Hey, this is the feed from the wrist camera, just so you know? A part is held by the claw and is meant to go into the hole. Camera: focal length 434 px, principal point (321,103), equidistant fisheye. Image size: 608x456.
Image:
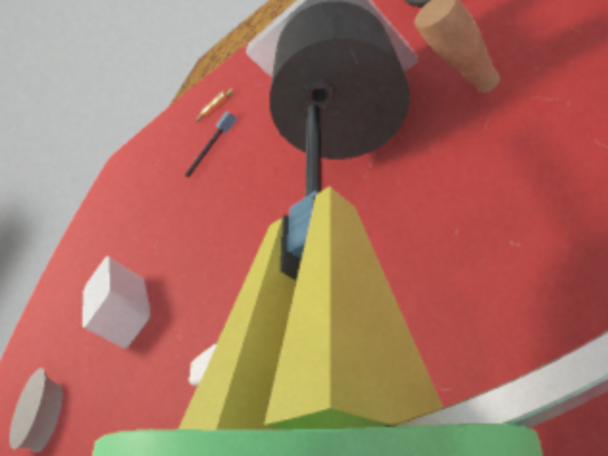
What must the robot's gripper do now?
Move the part 2.6 mm right and 3.1 mm farther from the camera. Then push it straight in.
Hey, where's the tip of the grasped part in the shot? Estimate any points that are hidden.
(313,109)
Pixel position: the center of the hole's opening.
(319,95)
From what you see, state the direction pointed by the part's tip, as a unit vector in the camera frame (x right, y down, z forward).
[-0.02, -0.51, 0.86]
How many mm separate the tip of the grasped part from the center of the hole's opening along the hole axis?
15.0 mm
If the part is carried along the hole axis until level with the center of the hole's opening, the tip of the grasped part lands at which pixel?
(312,89)
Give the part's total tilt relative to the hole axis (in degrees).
1°
